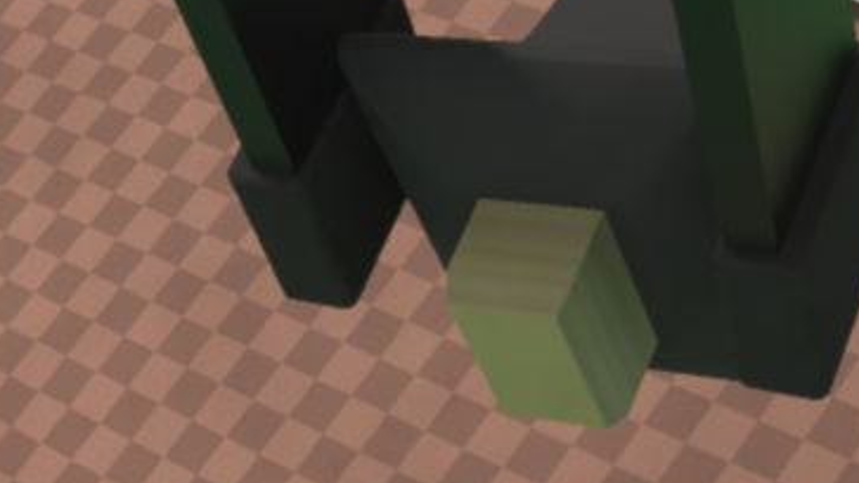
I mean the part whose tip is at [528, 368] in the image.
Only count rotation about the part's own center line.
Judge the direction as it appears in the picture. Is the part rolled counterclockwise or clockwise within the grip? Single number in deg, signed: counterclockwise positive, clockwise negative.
+6
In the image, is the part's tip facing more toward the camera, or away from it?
Toward
